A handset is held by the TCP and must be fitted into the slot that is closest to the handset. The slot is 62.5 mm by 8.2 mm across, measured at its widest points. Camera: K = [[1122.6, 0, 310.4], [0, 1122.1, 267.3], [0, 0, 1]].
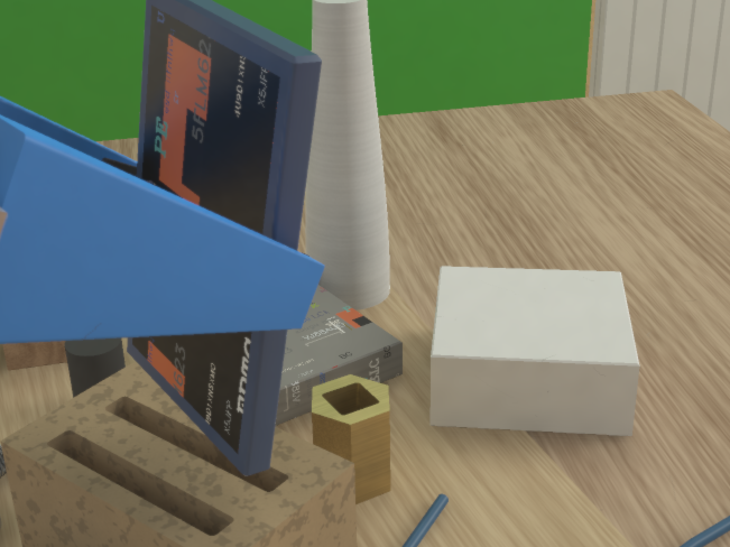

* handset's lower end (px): [193, 408]
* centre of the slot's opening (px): [191, 440]
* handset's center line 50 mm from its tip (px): [208, 232]
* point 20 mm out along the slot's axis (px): [184, 377]
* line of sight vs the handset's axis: 56°
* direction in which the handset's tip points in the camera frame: [-0.12, 0.89, 0.44]
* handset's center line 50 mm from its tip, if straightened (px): [173, 232]
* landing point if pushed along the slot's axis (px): [198, 454]

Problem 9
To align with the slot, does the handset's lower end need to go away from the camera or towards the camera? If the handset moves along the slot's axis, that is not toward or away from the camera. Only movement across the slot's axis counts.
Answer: away

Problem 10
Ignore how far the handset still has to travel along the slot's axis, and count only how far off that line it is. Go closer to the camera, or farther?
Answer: Farther.

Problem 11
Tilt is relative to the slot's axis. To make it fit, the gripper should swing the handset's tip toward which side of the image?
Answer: Right

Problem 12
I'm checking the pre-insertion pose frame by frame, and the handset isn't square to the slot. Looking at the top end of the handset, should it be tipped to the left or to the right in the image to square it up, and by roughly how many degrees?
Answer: To the left, about 9°

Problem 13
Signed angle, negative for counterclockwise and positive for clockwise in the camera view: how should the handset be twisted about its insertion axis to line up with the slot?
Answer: -16°

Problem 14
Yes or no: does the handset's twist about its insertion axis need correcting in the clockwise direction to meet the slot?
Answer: No
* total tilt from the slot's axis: 9°
